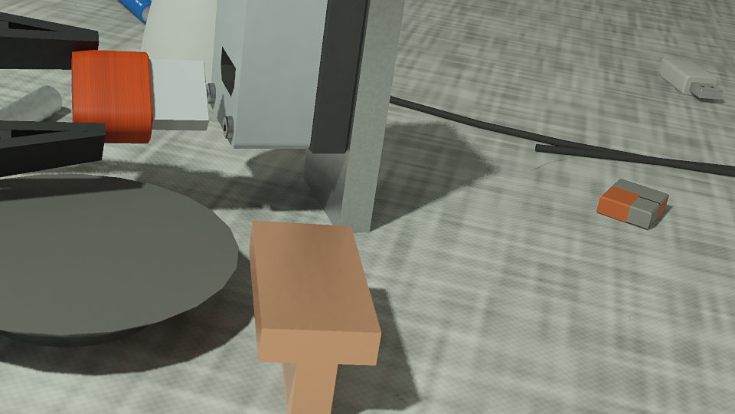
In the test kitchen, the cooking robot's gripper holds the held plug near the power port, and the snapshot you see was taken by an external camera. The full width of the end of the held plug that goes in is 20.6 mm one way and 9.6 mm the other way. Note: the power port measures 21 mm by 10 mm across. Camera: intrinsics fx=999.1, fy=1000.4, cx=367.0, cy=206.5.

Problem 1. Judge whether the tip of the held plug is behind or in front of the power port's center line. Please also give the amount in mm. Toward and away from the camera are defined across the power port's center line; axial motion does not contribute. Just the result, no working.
in front, 6 mm
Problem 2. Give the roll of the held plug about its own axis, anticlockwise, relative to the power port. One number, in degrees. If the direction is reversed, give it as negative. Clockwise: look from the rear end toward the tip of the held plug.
-37
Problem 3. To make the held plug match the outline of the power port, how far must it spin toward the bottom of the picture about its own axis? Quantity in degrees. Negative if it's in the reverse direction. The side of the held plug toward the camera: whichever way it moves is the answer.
-37
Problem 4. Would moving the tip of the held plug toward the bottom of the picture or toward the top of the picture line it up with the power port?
up
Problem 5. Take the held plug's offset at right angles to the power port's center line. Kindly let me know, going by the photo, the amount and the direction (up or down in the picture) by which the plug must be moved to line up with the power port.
Up, 8 mm
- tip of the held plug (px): (204, 99)
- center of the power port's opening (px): (227, 72)
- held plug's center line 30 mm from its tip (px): (99, 96)
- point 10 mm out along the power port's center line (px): (194, 71)
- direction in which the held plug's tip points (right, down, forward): [0.95, -0.01, 0.31]
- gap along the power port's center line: 8 mm
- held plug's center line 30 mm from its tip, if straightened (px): (100, 97)
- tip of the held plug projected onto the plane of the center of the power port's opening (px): (231, 99)
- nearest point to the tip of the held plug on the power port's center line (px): (201, 72)
